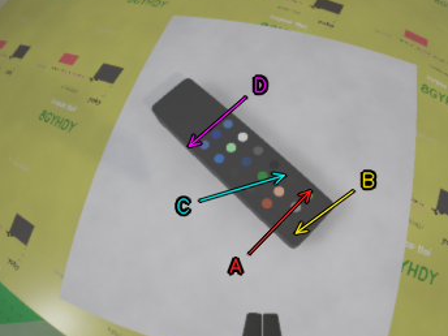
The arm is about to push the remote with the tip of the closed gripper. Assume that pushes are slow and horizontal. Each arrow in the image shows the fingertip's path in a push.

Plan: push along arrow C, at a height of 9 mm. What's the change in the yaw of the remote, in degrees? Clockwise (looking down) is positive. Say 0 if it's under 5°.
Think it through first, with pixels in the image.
The push goes from (200, 200) to (284, 175).
In the image, it goes mostly right.
The center of mass is at (235, 155).
The push's line passes below the center of mass.
Pushing right, below the center of mass, turns it counterclockwise.
Answer: -28
